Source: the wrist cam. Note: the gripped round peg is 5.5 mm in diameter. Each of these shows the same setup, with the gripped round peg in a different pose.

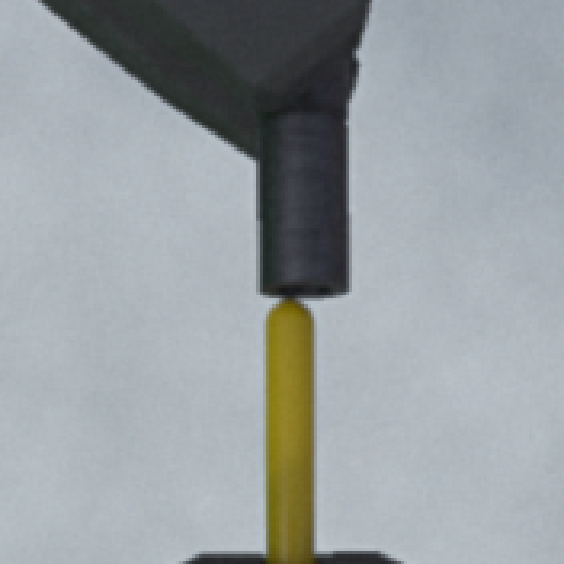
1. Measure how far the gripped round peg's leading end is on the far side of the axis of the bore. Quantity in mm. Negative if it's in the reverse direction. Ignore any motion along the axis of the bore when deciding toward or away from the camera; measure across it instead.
4.1
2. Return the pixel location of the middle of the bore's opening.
(304, 290)
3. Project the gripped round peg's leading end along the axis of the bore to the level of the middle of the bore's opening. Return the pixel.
(289, 298)

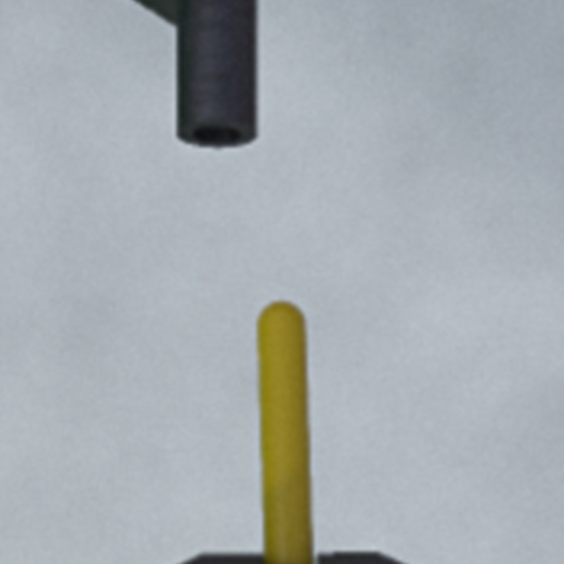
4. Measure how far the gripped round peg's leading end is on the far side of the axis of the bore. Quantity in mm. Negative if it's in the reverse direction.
-8.9
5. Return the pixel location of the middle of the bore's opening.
(217, 134)
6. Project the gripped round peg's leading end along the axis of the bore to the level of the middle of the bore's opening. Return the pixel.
(280, 107)

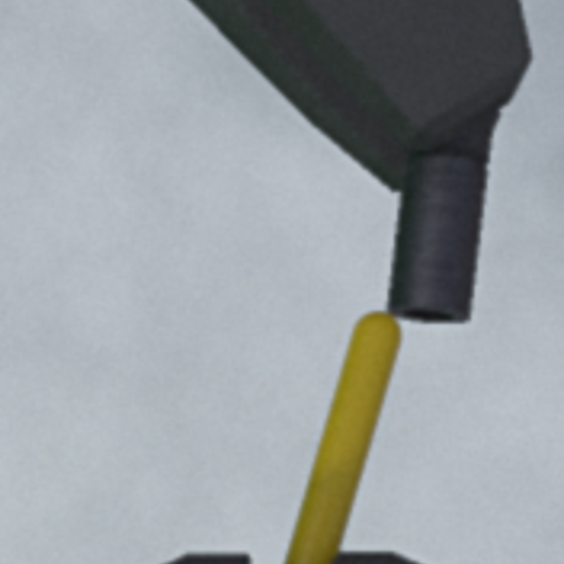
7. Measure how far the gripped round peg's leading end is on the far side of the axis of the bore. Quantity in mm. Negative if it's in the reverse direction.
-7.5
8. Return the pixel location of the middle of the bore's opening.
(428, 315)
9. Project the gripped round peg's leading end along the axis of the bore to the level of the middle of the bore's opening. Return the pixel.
(385, 297)
